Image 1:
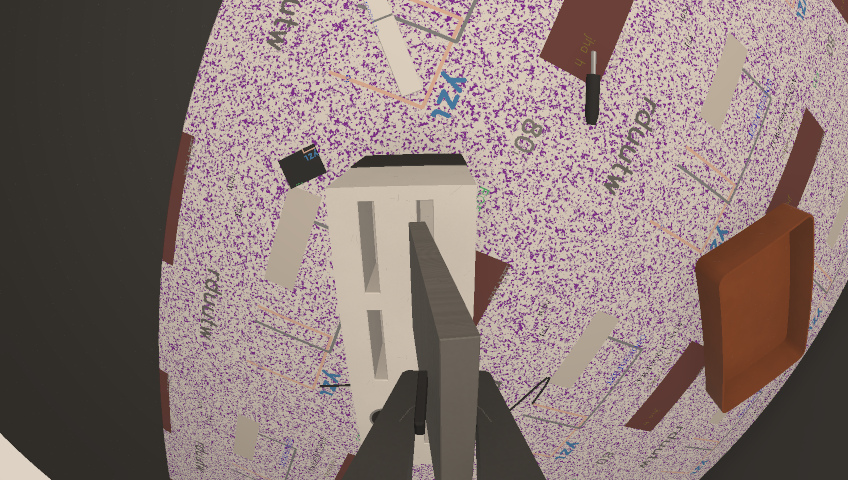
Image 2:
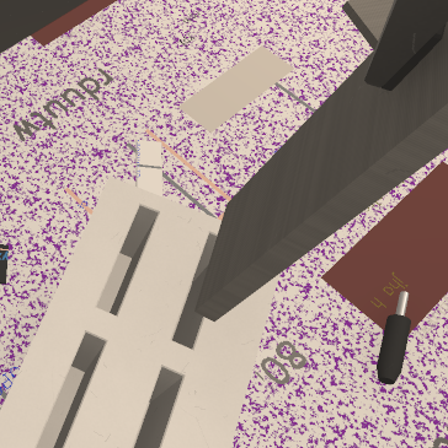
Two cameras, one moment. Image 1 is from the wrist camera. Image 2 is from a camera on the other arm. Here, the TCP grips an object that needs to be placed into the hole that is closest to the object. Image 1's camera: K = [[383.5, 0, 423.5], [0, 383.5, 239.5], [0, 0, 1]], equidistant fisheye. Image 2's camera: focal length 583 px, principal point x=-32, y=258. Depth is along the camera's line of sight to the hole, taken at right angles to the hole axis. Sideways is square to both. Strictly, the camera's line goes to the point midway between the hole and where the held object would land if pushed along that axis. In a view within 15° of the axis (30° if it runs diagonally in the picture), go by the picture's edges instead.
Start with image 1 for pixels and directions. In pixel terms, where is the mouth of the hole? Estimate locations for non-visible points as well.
x=425, y=249
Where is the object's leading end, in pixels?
x=418, y=276
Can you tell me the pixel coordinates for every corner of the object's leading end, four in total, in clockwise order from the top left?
x=408, y=222, x=424, y=221, x=427, y=325, x=412, y=326
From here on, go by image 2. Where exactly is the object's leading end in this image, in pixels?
x=220, y=259
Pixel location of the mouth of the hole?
x=201, y=287
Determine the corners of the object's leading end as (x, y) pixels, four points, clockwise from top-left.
x=226, y=203, x=244, y=212, x=214, y=322, x=193, y=312
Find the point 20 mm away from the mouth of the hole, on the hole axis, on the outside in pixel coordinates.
x=224, y=262
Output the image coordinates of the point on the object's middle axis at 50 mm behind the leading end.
x=333, y=156
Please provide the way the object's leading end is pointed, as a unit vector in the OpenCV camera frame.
[-0.16, 0.49, 0.86]
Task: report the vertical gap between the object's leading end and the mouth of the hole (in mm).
24.5 mm
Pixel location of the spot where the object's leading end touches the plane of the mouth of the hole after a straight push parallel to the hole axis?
x=193, y=290
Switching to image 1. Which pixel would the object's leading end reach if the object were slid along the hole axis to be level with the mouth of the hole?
x=420, y=253
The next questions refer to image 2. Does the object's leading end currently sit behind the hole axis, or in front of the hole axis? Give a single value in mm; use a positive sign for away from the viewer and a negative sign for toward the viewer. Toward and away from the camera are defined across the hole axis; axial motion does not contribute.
-3.0
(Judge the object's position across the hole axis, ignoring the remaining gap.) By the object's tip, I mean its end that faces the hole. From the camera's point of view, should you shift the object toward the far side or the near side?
The far side
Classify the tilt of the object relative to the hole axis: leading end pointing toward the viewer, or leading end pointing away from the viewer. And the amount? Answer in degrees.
Toward, 8 degrees
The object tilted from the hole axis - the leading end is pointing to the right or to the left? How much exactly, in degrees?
Left, 4 degrees
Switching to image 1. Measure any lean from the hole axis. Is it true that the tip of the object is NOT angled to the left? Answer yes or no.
no
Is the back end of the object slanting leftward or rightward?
It slants rightward.
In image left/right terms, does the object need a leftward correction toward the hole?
No
